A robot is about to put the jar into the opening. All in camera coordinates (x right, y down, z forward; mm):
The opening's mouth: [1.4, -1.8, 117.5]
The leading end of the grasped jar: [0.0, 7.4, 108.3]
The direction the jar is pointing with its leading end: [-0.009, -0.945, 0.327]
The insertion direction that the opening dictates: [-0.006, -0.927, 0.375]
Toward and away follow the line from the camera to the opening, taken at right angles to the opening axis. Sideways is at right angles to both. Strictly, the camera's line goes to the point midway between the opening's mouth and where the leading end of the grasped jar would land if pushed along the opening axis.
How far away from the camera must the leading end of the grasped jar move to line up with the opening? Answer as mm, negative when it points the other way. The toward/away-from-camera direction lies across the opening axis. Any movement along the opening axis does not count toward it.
5.1
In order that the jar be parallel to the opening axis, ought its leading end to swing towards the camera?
No
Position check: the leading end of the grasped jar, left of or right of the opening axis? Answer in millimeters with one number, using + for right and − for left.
-1.5
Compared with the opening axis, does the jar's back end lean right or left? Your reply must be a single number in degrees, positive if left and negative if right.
0
